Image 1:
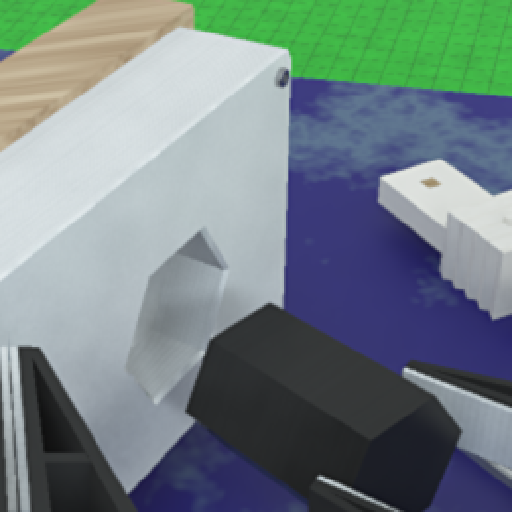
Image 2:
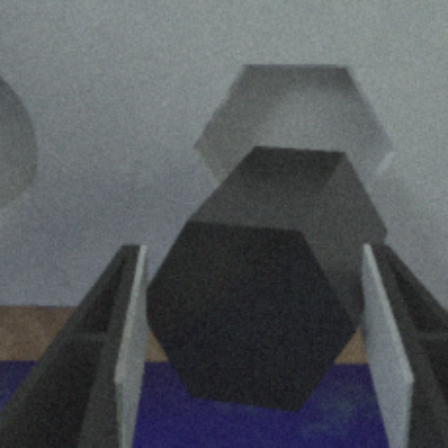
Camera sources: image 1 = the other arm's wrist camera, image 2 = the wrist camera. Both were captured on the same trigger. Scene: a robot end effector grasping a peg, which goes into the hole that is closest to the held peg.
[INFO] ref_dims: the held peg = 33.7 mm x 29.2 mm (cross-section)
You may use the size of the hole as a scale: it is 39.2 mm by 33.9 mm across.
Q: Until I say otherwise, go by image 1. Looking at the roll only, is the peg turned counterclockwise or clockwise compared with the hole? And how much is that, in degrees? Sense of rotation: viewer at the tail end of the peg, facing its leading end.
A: Counterclockwise, 1 degree
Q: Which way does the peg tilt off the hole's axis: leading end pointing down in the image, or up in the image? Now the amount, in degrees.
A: Up, 8 degrees
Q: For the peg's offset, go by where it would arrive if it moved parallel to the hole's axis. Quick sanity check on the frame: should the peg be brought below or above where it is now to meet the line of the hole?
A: Above
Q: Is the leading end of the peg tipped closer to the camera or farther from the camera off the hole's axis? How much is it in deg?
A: Farther, 13 degrees
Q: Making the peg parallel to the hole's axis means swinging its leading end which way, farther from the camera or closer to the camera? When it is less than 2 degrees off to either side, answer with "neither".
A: Closer
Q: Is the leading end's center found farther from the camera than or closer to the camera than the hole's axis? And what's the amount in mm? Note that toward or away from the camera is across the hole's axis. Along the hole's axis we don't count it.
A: Farther, 6.2 mm
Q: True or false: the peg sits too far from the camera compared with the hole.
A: True
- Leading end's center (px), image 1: (244, 373)
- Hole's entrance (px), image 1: (179, 317)
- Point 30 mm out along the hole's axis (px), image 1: (305, 367)
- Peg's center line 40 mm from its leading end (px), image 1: (395, 471)
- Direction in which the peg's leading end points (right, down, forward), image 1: [-0.54, -0.38, 0.75]
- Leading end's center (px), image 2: (298, 223)
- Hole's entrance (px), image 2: (293, 151)
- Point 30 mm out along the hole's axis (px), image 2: (305, 210)
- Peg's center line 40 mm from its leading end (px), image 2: (245, 313)
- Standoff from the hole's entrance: 16.0 mm
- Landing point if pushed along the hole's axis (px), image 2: (292, 191)
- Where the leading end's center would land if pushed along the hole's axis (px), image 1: (180, 347)
